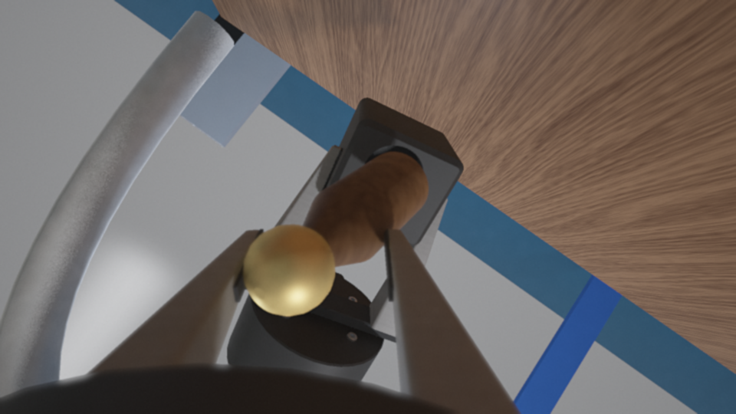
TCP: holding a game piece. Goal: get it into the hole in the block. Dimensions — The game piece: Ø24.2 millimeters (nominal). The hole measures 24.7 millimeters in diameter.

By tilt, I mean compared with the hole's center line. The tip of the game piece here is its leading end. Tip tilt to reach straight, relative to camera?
6° toward the camera.
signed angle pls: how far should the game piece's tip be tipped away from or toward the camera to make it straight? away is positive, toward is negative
-6°
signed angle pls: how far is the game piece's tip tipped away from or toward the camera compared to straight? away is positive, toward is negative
+6°
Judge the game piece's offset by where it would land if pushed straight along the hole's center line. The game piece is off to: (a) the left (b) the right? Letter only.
b
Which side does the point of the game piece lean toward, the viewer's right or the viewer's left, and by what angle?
The viewer's right, 28°
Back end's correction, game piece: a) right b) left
a
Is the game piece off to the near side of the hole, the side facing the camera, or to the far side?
near
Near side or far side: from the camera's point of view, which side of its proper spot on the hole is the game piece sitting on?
Near side
